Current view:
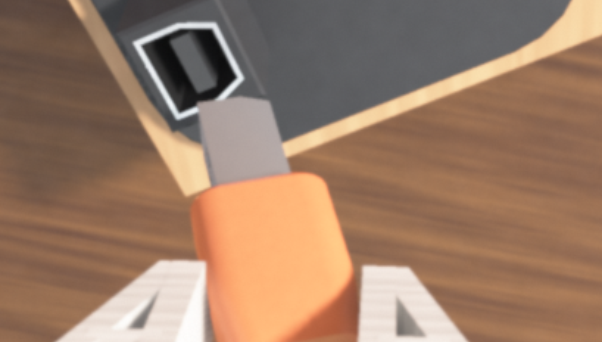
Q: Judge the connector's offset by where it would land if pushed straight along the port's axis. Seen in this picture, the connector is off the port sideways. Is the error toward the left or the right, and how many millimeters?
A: Toward the right, 5.2 mm

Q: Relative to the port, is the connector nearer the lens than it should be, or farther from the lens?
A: Farther

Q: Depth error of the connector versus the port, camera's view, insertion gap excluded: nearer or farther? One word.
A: farther

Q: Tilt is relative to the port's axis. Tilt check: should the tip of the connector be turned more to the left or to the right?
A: right

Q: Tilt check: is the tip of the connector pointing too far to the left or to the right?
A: left

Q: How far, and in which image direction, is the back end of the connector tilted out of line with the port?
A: 16° to the right

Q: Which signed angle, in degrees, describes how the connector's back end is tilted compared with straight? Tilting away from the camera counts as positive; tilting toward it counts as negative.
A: +17°

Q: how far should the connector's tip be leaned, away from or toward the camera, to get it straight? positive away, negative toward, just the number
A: +17°

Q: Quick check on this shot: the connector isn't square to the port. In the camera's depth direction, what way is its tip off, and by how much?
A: Toward the camera, 17°

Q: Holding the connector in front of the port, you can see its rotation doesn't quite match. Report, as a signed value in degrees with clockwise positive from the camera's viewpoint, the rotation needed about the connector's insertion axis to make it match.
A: -22 degrees
